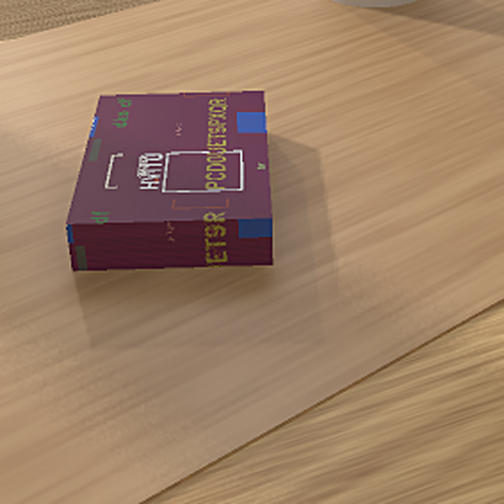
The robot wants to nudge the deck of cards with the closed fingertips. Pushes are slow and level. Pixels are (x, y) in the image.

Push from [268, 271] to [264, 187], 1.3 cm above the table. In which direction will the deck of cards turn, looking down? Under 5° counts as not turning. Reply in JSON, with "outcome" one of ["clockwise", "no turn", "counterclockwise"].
{"outcome": "counterclockwise"}
